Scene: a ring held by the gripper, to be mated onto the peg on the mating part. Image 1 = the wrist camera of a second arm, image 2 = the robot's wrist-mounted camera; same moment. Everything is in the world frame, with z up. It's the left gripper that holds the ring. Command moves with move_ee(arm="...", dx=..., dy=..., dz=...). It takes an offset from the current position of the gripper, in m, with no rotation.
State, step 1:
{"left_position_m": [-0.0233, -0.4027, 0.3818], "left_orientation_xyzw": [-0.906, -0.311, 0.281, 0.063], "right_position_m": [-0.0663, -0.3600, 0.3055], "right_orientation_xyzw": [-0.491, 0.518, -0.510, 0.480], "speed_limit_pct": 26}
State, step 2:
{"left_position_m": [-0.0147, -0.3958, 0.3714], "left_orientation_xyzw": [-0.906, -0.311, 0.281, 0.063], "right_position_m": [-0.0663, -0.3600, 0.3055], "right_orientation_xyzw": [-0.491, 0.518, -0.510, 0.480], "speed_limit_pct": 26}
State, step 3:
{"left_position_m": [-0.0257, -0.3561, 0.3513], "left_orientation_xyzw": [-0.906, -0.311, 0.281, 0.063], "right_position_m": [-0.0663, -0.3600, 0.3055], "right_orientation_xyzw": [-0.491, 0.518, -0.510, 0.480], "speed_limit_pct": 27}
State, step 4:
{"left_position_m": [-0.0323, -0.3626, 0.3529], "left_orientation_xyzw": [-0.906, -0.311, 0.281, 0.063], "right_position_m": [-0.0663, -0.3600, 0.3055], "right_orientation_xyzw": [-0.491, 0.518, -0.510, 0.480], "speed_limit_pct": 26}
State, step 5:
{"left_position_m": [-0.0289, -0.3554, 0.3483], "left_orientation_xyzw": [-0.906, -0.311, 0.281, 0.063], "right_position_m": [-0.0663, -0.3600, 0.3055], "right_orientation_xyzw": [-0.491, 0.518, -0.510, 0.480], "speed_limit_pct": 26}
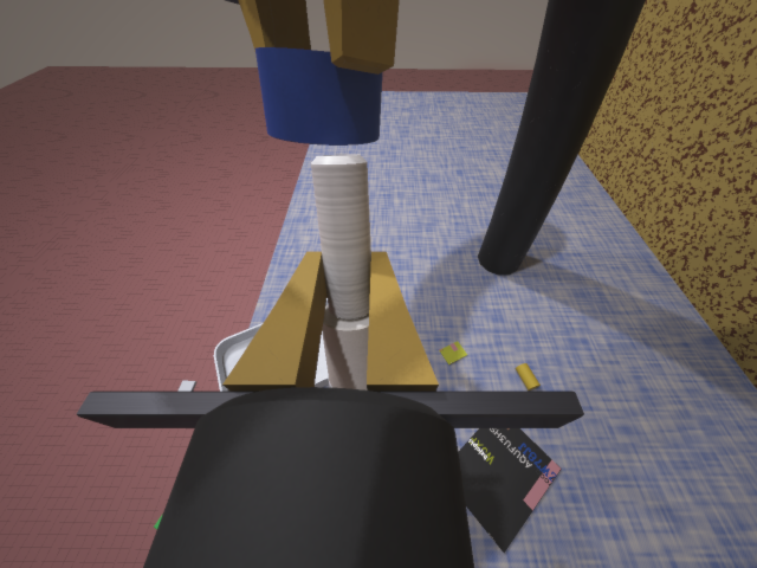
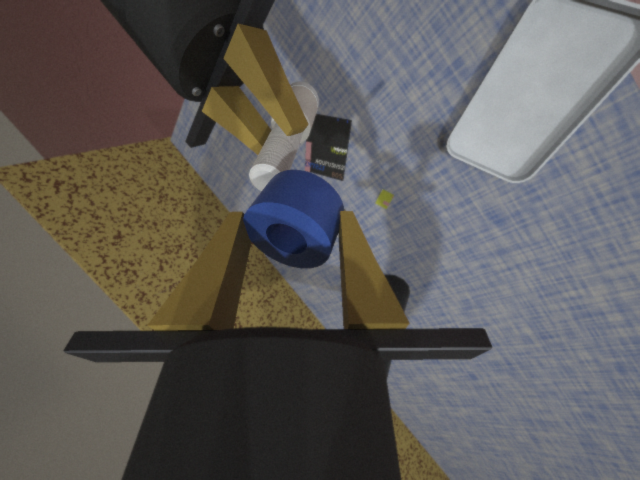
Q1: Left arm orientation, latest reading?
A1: [-0.906, -0.311, 0.281, 0.063]
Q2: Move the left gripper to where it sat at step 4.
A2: move_ee(arm="left", dx=-0.0034, dy=-0.0072, dz=0.0046)
